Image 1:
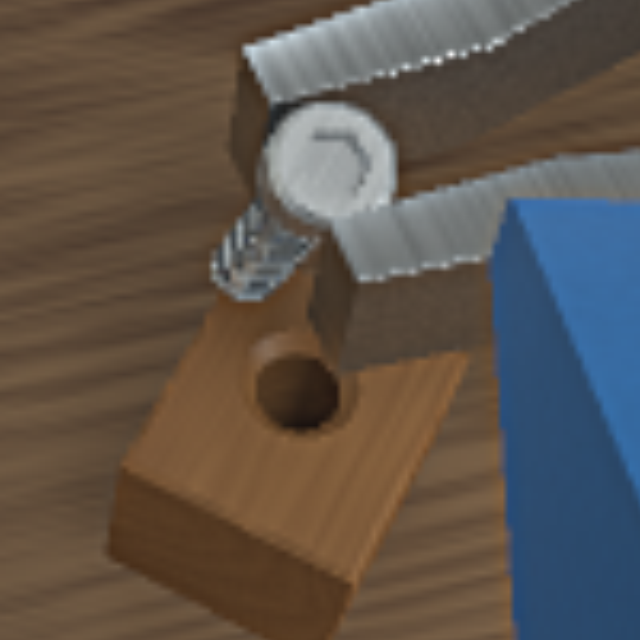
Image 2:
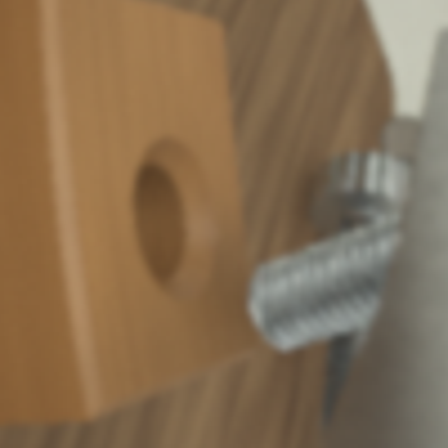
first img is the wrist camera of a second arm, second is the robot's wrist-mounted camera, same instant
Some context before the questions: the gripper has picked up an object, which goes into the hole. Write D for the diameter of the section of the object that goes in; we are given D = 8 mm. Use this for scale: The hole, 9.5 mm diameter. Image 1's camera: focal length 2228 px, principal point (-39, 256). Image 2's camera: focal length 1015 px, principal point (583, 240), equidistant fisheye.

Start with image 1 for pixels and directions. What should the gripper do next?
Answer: Tilt the object's tail end 8° left and 14° to the far side, pivoting on its leading end. Move the object 9 mm right and 11 mm to the near side. Then push it straight in.
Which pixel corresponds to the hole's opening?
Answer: (299, 384)
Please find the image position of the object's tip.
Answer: (247, 268)
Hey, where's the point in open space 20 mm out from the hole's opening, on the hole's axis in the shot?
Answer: (326, 296)
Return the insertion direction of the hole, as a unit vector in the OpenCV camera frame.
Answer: [0.00, 0.50, 0.87]
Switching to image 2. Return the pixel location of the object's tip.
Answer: (275, 307)
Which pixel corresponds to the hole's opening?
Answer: (177, 218)
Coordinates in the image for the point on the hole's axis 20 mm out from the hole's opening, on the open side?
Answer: (411, 185)
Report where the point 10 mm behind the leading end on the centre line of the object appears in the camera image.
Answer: (364, 276)
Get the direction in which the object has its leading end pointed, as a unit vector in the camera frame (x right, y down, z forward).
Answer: [-0.90, 0.29, 0.33]
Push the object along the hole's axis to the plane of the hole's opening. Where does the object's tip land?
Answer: (250, 309)
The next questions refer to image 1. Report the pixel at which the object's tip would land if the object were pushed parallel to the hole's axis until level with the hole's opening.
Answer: (244, 279)
